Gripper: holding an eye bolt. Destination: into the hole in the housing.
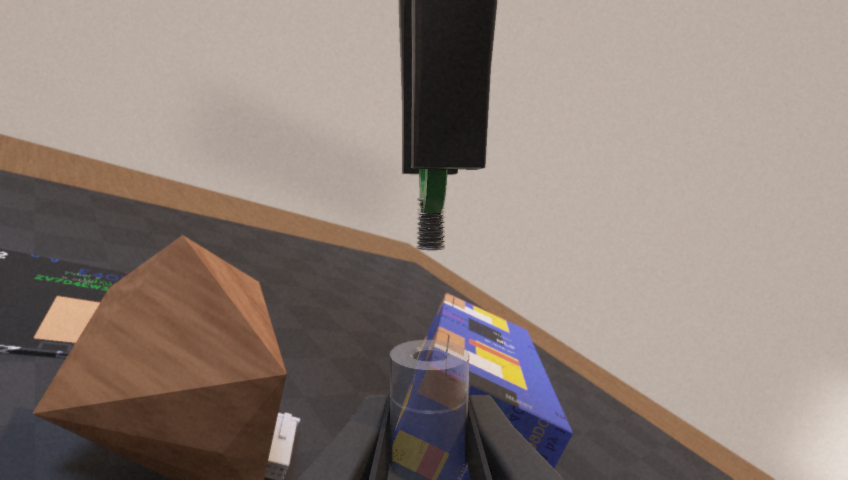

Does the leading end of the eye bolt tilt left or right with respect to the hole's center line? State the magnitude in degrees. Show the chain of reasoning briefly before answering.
Leading end at (430, 248)
10 mm back along its center line: (431, 198)
If it were straight, that would be at (431, 198)
The difference has a component of 0.0 px right
At about 5.03 px/mm, that's 0.0 / 5.03 = 0.0 mm
Its rear end leans asin(0.0 / 10) = 0° that way
Answer: 0°
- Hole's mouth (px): (429, 353)
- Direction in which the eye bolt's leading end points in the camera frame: [-0.01, 0.99, 0.11]
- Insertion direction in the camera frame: [-0.01, 0.99, 0.11]
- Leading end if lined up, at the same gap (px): (430, 248)
